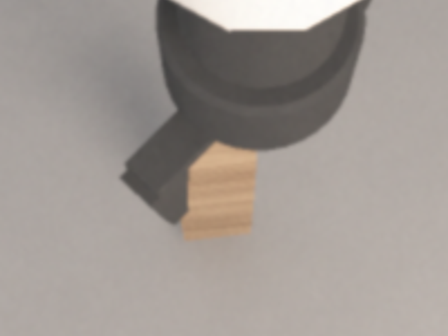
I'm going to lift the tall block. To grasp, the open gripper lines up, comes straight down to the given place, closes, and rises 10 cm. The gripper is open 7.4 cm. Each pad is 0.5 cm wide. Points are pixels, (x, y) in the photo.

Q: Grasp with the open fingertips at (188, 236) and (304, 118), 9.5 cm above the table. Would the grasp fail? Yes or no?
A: Yes
